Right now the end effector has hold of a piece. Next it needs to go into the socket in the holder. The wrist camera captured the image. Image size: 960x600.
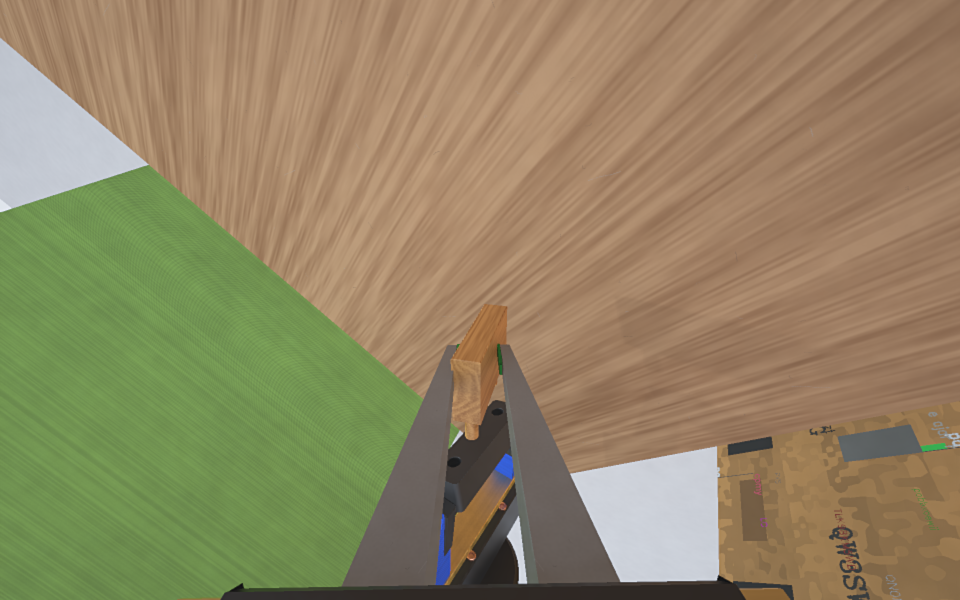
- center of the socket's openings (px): (477, 434)
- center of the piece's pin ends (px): (482, 407)
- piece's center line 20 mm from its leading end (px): (482, 374)
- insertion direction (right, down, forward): [0.13, 0.94, 0.32]
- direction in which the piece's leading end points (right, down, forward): [0.00, 0.92, 0.39]
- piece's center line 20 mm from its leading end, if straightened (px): (477, 372)
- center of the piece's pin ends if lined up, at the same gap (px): (474, 413)
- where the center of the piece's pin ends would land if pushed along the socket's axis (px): (485, 428)

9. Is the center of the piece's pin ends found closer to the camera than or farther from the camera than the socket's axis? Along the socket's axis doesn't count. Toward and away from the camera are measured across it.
farther

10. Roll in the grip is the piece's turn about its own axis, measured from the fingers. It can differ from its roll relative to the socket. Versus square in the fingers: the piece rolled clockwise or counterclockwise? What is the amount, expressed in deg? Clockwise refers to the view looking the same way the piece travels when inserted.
15 degrees clockwise

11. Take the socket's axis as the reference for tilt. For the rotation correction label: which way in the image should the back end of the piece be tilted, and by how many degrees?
Left, 7°

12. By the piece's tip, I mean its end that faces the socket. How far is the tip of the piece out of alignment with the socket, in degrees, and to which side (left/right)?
7 degrees, left

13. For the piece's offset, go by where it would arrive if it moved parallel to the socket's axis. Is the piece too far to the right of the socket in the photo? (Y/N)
Y

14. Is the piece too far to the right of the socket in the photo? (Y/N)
Y

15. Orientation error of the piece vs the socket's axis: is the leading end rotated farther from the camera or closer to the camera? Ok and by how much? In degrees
5 degrees farther

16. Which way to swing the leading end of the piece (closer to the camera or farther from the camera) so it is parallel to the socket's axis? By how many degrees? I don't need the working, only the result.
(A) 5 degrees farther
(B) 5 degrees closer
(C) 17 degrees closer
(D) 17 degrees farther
B

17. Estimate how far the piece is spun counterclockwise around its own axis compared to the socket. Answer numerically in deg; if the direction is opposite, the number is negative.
17

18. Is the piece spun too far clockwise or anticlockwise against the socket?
anticlockwise
